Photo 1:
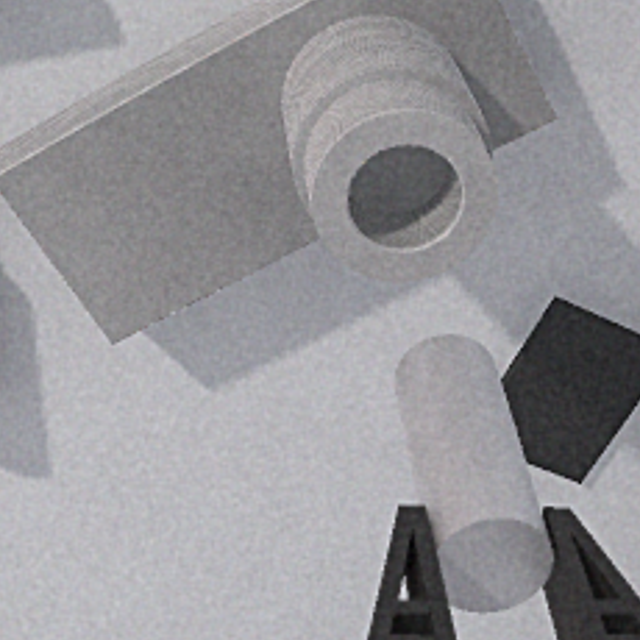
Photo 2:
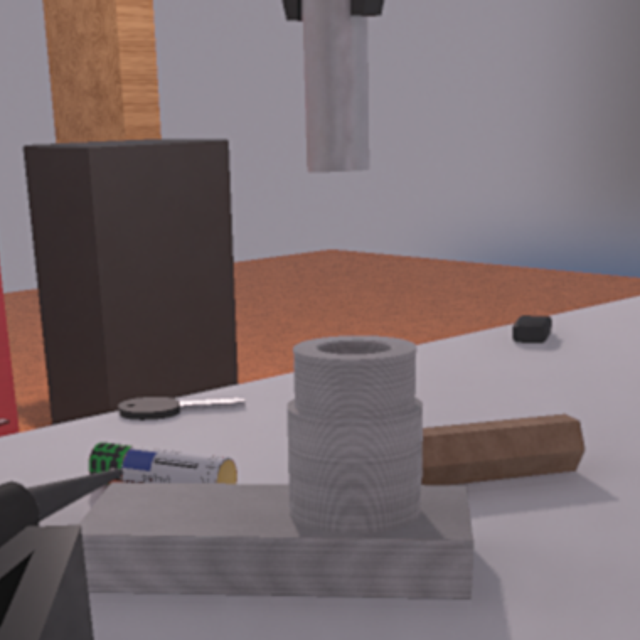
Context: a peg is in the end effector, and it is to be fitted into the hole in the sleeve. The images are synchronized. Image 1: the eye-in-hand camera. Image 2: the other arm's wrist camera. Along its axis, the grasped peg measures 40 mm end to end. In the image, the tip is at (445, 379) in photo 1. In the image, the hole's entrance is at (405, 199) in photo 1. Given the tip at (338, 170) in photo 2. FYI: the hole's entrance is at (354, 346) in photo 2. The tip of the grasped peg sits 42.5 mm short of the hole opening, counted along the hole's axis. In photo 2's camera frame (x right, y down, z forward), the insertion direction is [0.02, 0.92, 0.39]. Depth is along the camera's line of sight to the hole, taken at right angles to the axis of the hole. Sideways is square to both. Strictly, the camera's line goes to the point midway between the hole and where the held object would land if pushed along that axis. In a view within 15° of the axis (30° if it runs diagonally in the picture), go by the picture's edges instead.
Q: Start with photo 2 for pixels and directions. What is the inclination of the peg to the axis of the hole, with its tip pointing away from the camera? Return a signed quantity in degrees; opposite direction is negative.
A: -1

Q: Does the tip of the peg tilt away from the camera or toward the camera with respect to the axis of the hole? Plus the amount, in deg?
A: toward, 1°

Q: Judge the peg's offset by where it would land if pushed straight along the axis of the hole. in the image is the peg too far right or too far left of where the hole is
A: too far left

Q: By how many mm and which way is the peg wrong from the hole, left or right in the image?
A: 4 mm left

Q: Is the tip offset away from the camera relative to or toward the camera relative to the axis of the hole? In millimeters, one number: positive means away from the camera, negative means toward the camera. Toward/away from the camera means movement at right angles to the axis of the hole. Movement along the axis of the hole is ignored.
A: -6

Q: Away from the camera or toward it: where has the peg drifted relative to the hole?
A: Toward it

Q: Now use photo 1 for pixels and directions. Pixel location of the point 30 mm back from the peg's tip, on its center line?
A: (479, 513)

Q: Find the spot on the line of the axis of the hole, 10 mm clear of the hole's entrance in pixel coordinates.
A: (414, 226)

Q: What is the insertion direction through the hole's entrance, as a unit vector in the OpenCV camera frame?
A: [0.01, -0.57, 0.82]

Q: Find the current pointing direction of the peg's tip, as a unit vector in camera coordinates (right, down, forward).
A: [0.03, -0.57, 0.82]

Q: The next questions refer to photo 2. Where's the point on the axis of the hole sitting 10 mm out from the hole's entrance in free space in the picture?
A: (354, 306)

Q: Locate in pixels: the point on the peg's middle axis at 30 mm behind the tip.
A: (335, 29)

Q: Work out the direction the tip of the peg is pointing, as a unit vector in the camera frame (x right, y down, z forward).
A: [0.04, 0.92, 0.38]

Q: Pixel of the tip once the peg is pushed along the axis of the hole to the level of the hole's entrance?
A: (339, 352)

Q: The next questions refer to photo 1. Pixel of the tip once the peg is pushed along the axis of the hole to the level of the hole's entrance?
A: (404, 239)
